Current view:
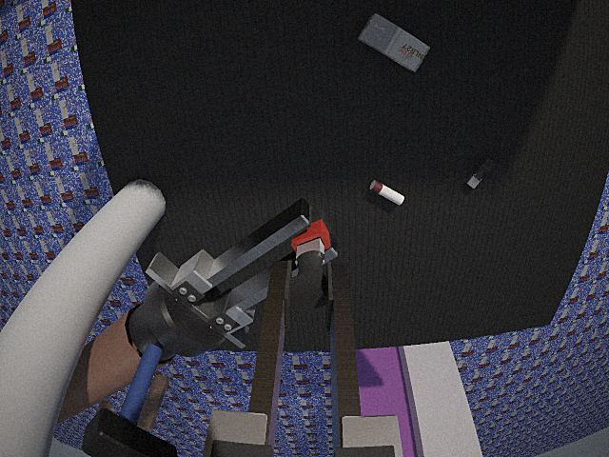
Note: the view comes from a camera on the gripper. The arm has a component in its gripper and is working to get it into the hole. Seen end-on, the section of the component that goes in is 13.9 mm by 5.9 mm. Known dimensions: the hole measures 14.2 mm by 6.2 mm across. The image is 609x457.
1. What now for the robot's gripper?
It's lined up and straight, so slide it straight in.
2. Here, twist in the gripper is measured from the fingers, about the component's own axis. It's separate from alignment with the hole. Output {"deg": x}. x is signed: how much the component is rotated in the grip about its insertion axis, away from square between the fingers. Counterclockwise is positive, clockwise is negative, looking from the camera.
{"deg": 26}
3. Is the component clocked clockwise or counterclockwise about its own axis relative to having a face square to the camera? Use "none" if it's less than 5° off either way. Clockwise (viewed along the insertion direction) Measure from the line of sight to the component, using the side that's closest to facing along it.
counterclockwise
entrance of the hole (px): (310, 245)
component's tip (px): (310, 245)
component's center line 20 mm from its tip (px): (309, 268)
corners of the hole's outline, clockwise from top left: (296, 245), (319, 237), (324, 245), (301, 253)
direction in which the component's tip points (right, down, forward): [0.04, -0.53, 0.85]
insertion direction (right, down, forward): [0.03, -0.53, 0.85]
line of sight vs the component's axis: 35°
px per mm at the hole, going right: 1.8
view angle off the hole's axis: 35°
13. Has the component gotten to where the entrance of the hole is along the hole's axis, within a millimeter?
yes
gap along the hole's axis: 0.2 mm
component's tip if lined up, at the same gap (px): (310, 245)
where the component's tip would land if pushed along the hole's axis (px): (310, 245)
